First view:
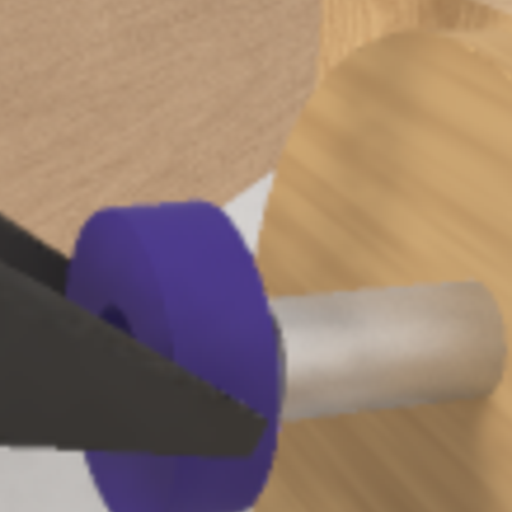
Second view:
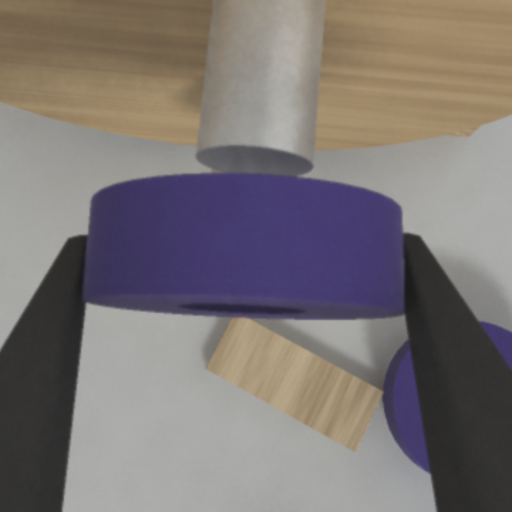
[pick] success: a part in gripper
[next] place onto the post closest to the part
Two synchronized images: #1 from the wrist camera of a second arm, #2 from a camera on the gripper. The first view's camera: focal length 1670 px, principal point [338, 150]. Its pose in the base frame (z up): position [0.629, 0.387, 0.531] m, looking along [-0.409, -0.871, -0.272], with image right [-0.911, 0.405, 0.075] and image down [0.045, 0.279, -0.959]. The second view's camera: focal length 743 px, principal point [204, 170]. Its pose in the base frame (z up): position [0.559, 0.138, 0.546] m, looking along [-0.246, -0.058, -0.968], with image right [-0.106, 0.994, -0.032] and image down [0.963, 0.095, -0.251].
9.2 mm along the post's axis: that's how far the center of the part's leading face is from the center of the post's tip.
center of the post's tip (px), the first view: [263, 360]
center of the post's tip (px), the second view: [254, 162]
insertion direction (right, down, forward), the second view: [0.11, -0.96, 0.25]
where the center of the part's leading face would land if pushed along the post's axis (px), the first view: [262, 351]
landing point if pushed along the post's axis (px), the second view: [249, 160]
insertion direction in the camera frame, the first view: [0.91, -0.04, 0.41]
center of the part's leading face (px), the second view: [244, 210]
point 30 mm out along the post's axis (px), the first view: [96, 377]
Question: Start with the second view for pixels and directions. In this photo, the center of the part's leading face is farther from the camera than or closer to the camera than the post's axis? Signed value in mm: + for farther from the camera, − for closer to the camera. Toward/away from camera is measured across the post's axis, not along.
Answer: -1
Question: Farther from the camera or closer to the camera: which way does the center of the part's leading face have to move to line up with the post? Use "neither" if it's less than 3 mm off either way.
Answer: neither
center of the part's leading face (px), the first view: [212, 356]
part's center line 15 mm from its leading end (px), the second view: [241, 295]
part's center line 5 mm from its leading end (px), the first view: [185, 360]
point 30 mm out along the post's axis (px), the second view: [238, 330]
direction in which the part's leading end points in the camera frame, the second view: [0.04, -0.97, 0.25]
